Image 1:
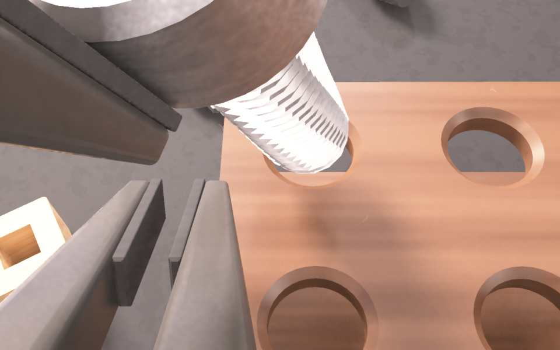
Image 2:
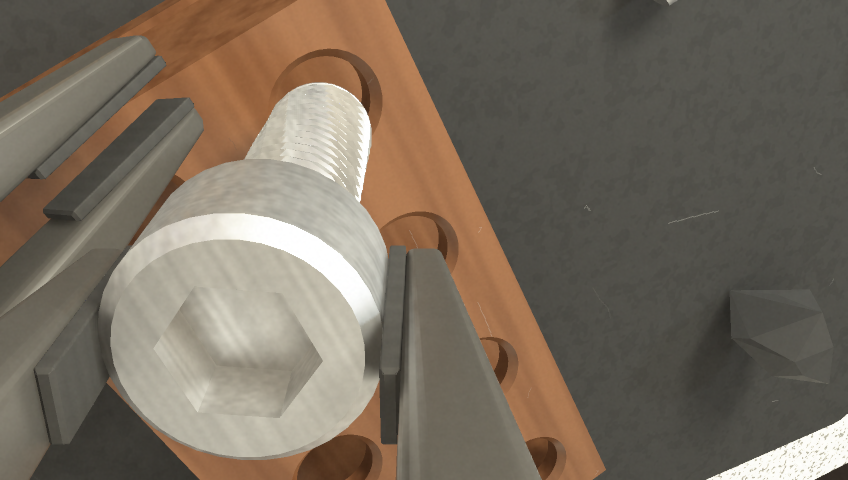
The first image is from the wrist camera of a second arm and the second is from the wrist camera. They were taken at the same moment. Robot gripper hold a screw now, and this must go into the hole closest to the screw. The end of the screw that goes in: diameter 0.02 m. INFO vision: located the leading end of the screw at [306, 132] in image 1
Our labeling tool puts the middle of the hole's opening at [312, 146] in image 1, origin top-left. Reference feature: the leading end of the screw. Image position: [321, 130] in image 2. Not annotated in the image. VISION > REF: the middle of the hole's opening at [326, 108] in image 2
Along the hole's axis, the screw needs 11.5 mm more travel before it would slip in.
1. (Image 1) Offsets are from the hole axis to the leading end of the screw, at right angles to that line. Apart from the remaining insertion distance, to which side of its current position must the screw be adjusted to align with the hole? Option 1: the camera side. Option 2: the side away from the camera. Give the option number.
2

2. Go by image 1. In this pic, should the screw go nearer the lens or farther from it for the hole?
Farther

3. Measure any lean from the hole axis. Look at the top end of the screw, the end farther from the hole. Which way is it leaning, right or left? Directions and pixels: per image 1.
Left

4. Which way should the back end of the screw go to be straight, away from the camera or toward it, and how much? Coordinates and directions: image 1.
Away from the camera, 21 degrees.

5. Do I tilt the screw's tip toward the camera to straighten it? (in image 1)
Yes.
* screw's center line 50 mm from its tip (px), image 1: [234, 30]
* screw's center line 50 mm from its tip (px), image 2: [282, 235]
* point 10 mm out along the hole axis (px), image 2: [342, 123]
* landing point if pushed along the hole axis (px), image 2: [304, 112]
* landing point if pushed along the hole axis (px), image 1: [304, 161]
